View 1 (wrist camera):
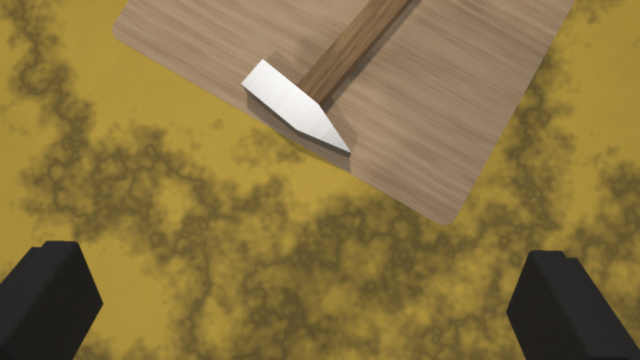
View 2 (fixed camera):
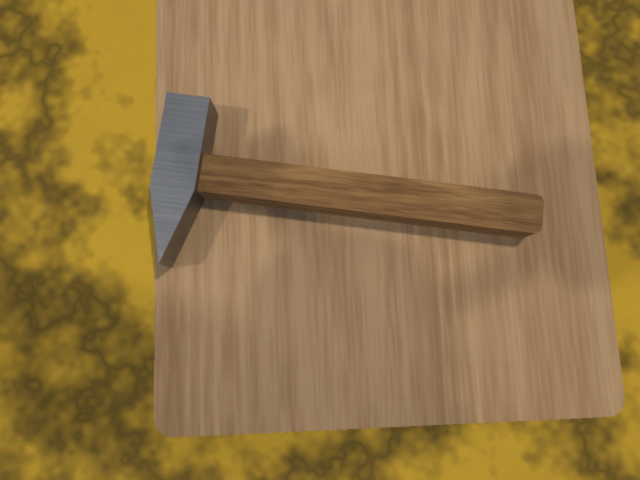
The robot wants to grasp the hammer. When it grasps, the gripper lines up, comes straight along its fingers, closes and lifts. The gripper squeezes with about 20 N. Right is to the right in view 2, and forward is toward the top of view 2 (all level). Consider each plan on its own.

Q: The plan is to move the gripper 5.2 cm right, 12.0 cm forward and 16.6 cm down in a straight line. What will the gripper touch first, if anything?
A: The hammer

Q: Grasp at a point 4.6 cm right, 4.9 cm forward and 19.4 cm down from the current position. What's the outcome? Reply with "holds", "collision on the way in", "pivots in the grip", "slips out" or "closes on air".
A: collision on the way in

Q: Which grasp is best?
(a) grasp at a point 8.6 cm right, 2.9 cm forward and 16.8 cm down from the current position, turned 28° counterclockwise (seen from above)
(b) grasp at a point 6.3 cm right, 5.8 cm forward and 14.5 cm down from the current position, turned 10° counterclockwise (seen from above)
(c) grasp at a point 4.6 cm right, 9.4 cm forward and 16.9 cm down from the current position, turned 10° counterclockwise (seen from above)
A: (a)
